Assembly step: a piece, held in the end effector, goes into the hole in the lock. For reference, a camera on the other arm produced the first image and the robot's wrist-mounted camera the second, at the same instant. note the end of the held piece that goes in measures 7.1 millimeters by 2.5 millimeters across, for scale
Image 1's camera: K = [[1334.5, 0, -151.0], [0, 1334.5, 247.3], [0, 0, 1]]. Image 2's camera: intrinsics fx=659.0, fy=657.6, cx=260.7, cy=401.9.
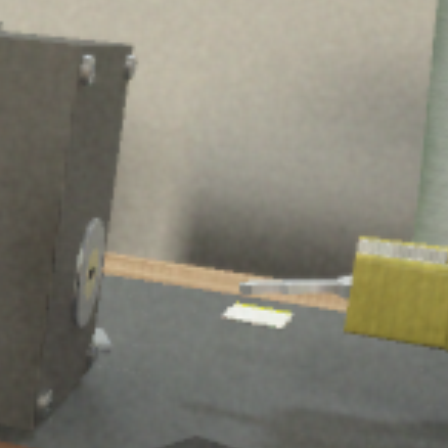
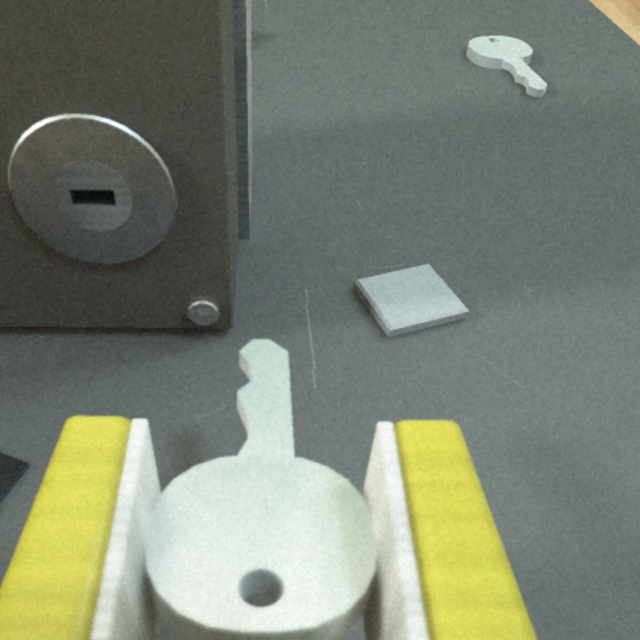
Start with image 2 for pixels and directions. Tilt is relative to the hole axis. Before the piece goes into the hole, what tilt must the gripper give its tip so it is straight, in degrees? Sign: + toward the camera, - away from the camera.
+10°

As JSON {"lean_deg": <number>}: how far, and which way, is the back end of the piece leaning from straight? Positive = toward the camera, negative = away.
{"lean_deg": 10}

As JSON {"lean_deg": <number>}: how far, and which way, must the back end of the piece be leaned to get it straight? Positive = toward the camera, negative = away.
{"lean_deg": -10}

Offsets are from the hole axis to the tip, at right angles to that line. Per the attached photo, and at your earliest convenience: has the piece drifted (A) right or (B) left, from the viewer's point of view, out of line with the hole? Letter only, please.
A

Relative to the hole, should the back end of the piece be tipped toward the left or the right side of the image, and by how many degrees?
Toward the right side, 2 degrees

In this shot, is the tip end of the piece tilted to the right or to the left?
It's tilted to the right.

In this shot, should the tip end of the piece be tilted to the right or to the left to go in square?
It should be tilted to the left.
